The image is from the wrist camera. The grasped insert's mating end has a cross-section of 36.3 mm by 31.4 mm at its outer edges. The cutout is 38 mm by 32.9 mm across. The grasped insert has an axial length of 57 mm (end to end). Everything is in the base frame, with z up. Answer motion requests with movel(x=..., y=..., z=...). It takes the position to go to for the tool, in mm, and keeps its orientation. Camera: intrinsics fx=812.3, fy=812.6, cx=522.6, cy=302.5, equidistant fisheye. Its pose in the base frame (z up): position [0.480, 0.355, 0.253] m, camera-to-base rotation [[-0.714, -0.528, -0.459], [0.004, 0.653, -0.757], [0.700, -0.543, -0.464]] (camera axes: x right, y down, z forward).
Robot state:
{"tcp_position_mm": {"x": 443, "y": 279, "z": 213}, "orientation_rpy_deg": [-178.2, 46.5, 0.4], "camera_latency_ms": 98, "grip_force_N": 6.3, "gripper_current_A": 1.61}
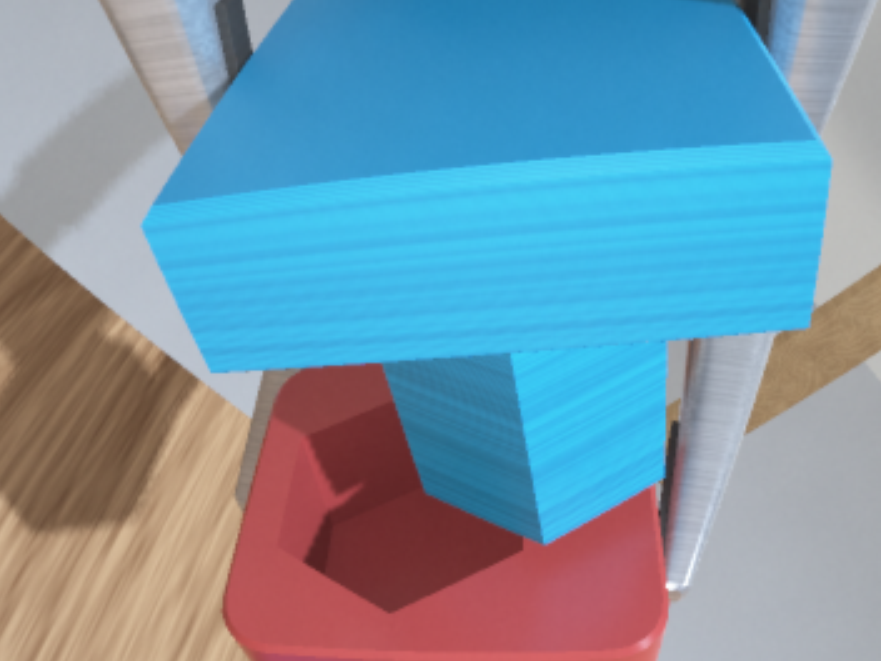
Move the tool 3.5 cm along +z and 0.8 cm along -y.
movel(x=443, y=271, z=248)
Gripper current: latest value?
1.61 A
